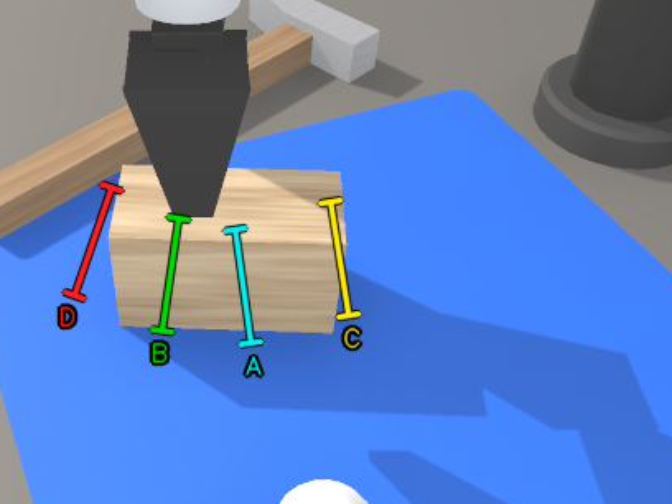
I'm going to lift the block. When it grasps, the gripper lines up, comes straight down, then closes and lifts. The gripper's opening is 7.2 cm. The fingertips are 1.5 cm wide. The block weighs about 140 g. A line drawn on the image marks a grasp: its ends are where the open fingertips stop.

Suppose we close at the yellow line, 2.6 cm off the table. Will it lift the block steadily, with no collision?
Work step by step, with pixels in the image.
Open fingertips: (330, 201) and (348, 315)
Way in: clear.
The fingers overlap it by 2.7 cm from their tips.
Width at the pads: 4.7 cm
Once gripped, the pads press on it head-on.
Weight: about 140 g
Center of mass: (228, 249), 4.6 cm horizontally from the middle of where it's gripped
The pads can hold that.
Answer: Yes
